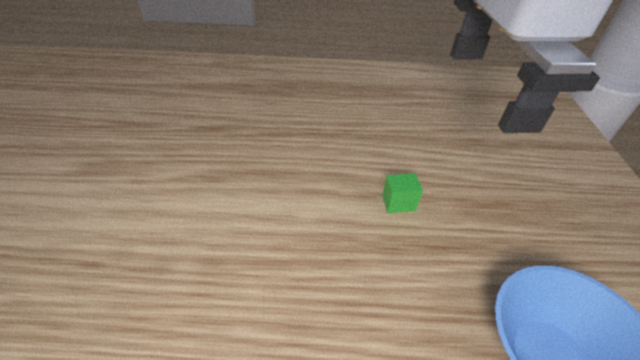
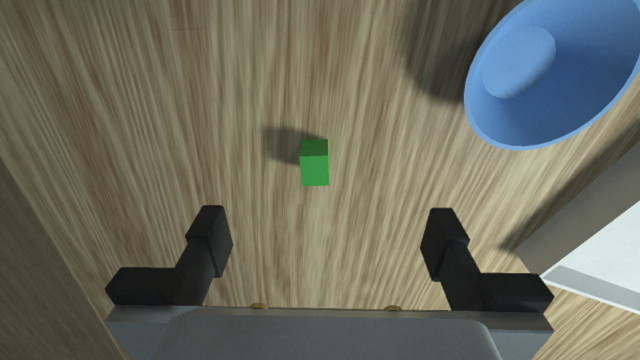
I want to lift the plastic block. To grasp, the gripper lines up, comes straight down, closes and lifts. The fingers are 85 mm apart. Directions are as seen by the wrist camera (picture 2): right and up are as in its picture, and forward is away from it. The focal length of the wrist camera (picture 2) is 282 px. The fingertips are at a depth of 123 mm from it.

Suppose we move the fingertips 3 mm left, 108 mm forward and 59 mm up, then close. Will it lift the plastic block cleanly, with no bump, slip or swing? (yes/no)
no

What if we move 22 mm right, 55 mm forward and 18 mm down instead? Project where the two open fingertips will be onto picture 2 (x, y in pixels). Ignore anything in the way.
(292, 241) and (427, 243)

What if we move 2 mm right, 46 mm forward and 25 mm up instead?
(257, 173) and (399, 174)
